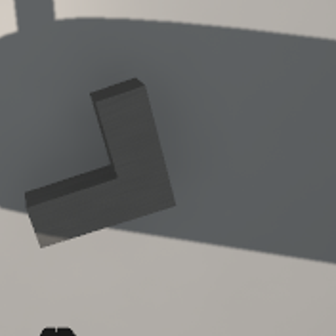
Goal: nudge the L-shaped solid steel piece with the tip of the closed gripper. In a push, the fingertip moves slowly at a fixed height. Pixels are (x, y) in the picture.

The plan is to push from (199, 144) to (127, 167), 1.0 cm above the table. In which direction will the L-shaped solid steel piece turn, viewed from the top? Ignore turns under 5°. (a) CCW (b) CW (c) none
c

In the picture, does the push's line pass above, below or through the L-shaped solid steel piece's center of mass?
Through it

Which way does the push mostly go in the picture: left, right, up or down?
left
